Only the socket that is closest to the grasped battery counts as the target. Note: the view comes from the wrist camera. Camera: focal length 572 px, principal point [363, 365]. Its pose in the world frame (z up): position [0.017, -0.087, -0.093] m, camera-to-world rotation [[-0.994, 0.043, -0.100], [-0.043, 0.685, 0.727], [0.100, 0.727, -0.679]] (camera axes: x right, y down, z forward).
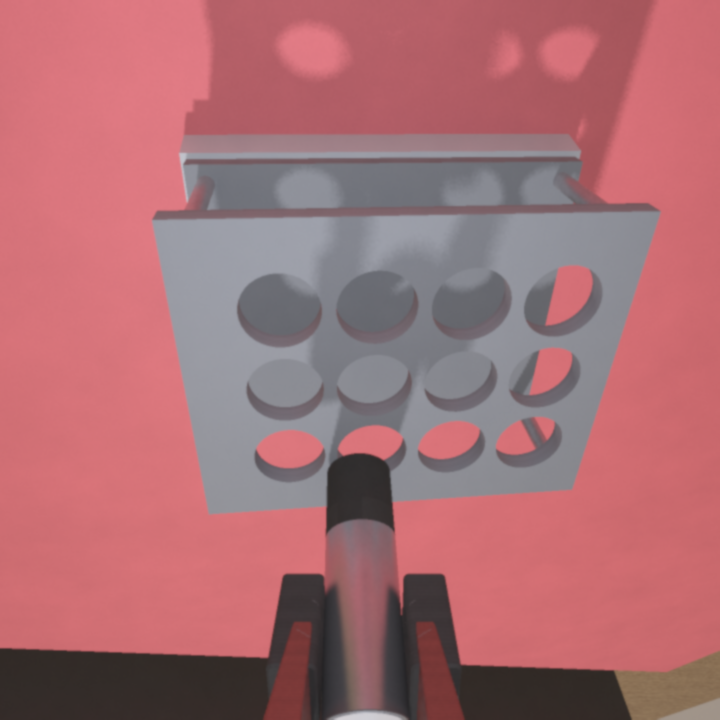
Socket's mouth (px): [372, 452]
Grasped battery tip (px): [358, 472]
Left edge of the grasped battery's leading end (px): [327, 475]
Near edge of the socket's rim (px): [368, 426]
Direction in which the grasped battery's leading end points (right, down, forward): [-0.03, -0.66, 0.75]
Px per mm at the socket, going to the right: 3.4
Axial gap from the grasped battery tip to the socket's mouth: 3.4 mm
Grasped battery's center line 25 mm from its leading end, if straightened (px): [368, 542]
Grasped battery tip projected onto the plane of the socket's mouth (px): [357, 464]
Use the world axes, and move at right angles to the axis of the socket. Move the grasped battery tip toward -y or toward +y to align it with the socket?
-y
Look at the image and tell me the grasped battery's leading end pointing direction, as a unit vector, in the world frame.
[-0.07, 0.10, -0.99]
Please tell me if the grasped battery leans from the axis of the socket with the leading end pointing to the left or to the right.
Right
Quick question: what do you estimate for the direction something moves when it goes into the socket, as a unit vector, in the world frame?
[0.00, 0.22, -0.98]
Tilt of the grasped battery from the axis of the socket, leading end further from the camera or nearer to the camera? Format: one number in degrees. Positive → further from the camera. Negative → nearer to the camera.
-6.5
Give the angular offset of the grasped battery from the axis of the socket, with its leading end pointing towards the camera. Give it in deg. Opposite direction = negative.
6.5
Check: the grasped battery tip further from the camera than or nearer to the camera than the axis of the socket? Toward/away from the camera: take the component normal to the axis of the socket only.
Further
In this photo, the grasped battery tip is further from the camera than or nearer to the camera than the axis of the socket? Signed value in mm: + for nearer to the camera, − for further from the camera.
-3.8
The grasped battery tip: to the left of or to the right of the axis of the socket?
Left
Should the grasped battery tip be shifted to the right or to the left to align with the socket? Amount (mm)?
4.7 mm right
